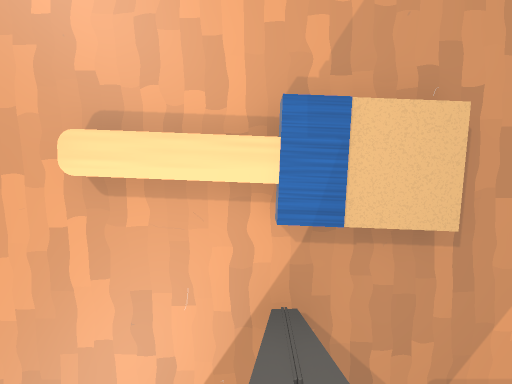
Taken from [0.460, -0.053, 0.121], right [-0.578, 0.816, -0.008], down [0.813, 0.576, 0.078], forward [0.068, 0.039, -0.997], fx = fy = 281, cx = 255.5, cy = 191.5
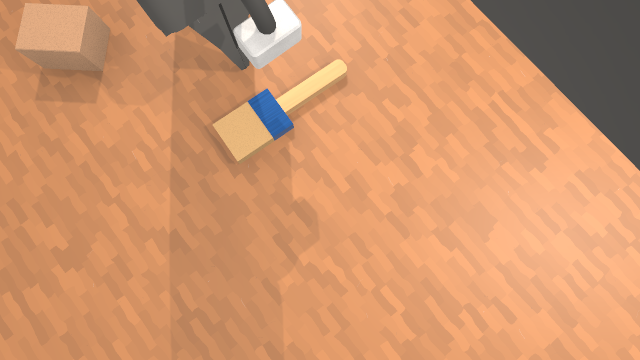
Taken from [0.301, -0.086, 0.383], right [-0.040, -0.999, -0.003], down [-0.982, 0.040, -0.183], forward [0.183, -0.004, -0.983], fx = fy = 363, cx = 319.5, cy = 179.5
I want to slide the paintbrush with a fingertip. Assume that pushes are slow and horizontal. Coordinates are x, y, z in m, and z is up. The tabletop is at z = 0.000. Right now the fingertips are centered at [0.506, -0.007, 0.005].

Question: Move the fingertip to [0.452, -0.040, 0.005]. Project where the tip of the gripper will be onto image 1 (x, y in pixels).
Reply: [295, 172]

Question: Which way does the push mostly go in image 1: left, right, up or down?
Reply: up

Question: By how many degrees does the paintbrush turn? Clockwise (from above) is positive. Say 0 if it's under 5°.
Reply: 0

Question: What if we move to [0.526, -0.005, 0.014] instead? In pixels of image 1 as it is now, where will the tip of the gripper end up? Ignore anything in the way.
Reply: [259, 373]

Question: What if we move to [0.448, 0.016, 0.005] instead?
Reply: [409, 242]

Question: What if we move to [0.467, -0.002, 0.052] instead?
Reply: [405, 306]

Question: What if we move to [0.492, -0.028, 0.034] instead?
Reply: [263, 297]
